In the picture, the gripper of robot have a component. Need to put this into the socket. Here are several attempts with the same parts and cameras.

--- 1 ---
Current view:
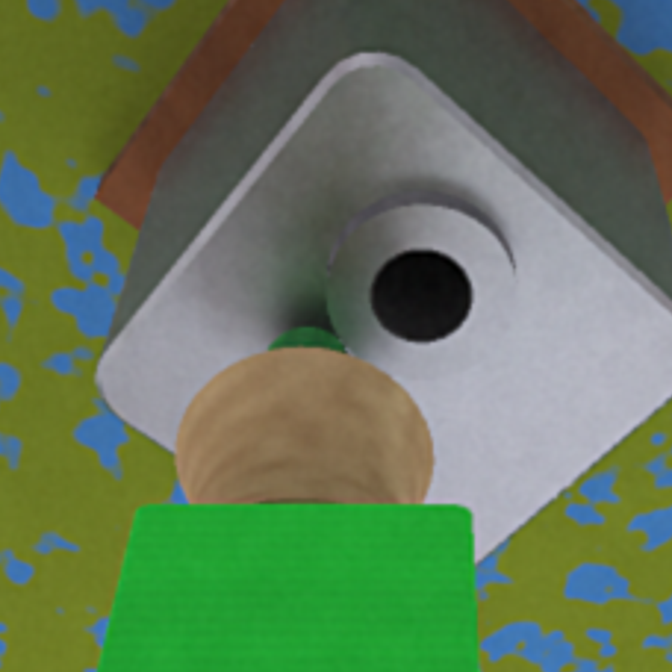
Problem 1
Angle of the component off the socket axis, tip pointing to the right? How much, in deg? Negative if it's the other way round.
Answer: -3
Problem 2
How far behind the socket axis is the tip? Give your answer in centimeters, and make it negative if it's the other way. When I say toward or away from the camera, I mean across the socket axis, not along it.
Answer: +0.8
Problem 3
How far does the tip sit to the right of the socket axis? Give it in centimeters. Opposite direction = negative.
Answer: -1.1

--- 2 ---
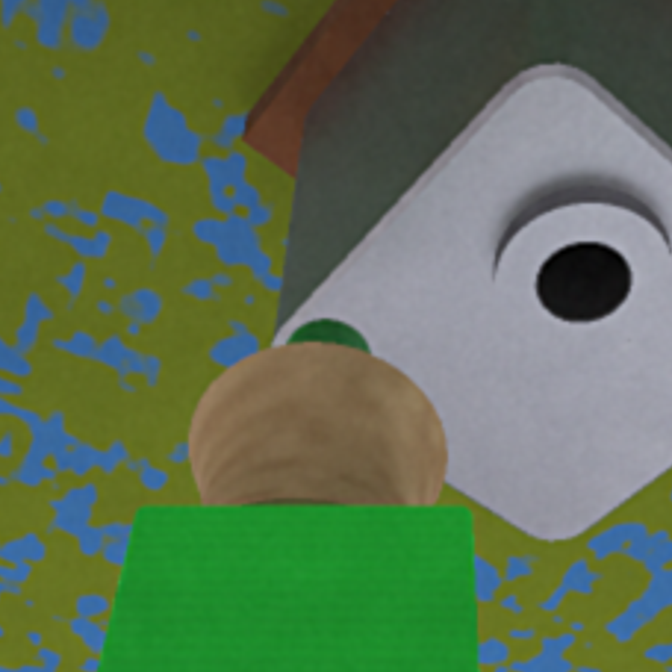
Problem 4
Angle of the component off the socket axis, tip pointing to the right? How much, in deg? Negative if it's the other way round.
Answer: -1
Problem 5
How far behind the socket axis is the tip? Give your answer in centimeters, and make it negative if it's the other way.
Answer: +0.1
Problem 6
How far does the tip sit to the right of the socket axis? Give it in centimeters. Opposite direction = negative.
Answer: -2.7

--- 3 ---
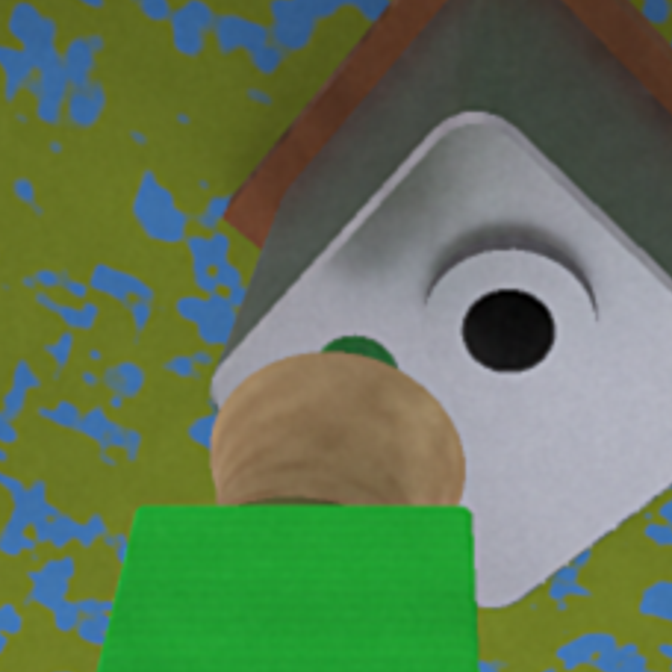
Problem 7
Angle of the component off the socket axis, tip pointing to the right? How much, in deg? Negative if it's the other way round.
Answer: -2
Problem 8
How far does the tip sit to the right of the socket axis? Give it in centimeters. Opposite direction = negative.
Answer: -1.5

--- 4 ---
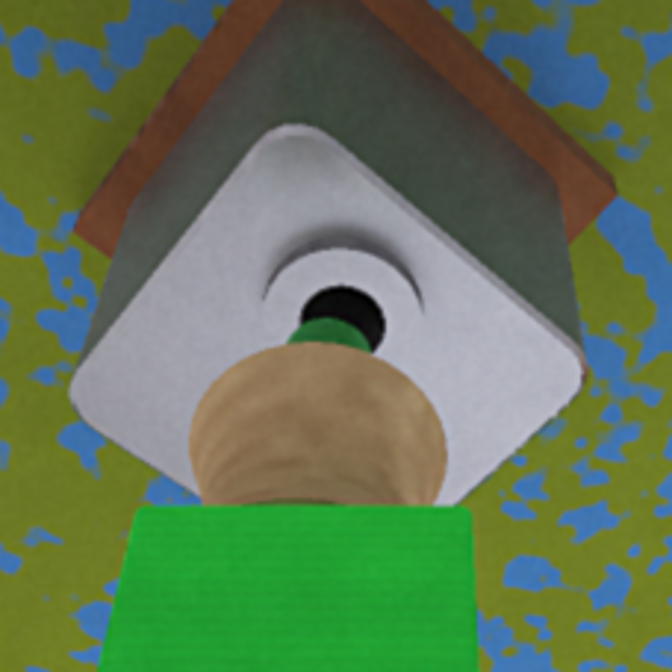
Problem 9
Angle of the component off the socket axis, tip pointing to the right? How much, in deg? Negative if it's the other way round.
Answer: 0
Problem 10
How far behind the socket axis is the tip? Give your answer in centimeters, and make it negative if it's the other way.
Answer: -0.8
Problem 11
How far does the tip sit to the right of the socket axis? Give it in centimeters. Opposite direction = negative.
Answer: -0.1

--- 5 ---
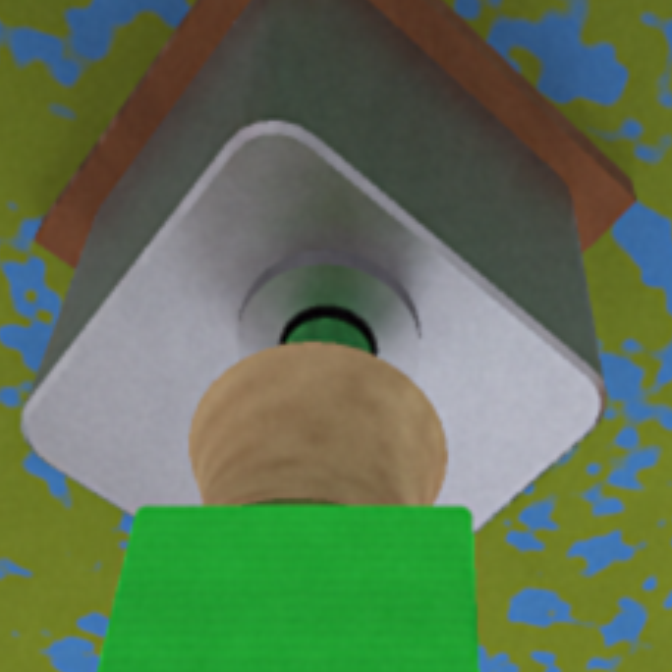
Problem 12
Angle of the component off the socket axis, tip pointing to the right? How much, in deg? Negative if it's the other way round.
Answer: 0
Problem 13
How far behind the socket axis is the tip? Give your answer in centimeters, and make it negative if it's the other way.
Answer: 0.0
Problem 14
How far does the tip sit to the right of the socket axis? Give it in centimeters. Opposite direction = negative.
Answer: 0.0

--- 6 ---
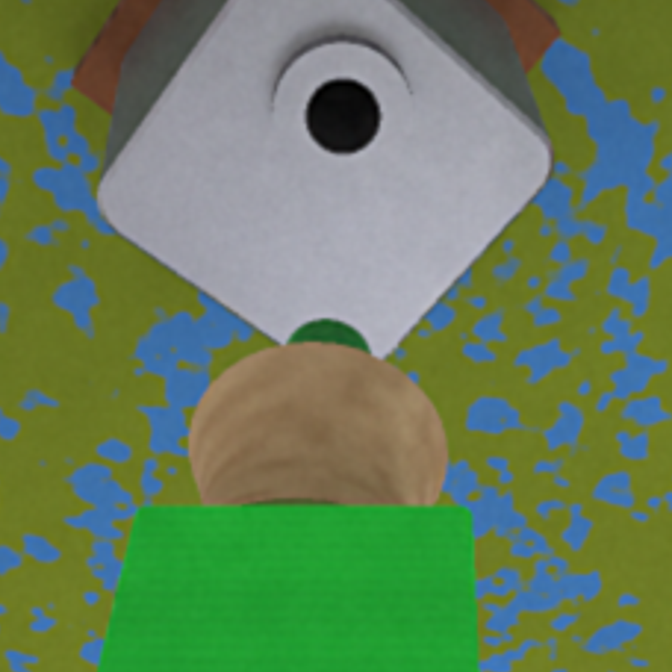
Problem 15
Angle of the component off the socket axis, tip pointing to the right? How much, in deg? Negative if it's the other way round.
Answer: +5
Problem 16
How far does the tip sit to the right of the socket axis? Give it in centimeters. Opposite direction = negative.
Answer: -0.4

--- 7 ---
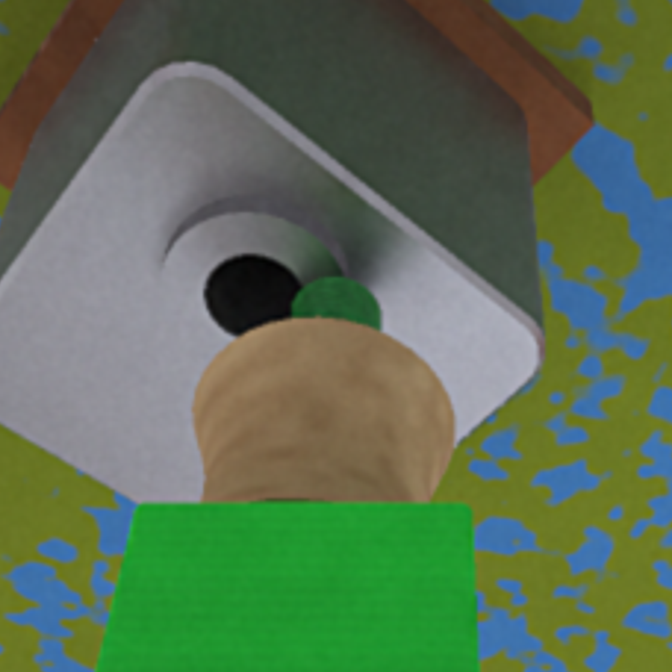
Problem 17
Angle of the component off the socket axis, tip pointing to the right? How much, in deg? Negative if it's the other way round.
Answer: +1
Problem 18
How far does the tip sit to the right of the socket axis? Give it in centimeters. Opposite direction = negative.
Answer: +0.8
